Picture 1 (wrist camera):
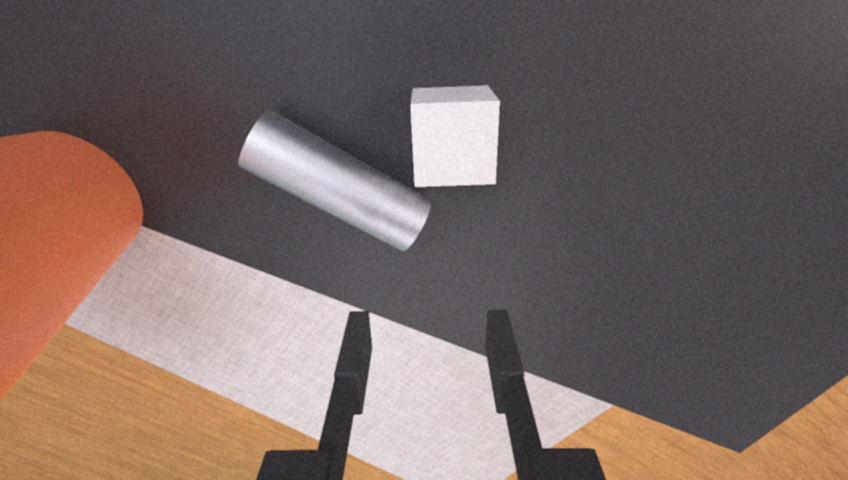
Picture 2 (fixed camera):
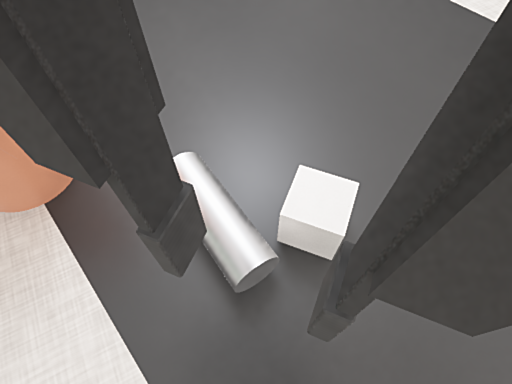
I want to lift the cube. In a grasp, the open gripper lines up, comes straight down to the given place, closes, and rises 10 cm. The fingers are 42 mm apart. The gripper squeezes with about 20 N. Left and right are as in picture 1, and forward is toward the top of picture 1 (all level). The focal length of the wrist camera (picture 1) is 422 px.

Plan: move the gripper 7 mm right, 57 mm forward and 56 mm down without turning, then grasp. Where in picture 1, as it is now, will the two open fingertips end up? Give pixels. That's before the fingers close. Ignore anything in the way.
(395, 133) and (496, 132)

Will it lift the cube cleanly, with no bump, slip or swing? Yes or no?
Yes

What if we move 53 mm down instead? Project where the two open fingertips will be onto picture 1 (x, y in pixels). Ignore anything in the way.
(383, 255) and (471, 254)

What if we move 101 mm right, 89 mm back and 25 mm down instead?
(580, 429) and (661, 429)

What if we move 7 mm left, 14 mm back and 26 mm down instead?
(362, 315) and (458, 314)

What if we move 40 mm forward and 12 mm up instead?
(358, 252) and (501, 250)

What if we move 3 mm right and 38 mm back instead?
(384, 400) and (487, 399)

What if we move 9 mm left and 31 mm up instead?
(329, 399) and (468, 397)

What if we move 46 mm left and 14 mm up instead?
(229, 358) and (353, 357)

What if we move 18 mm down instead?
(376, 299) and (480, 298)
